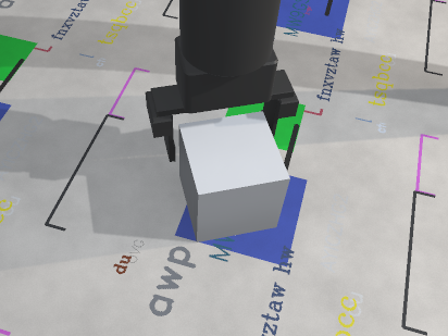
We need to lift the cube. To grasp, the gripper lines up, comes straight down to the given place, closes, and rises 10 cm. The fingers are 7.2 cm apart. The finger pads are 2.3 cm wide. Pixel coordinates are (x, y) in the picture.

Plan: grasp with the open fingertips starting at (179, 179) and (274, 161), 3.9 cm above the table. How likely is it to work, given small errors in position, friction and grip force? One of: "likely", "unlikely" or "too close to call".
likely
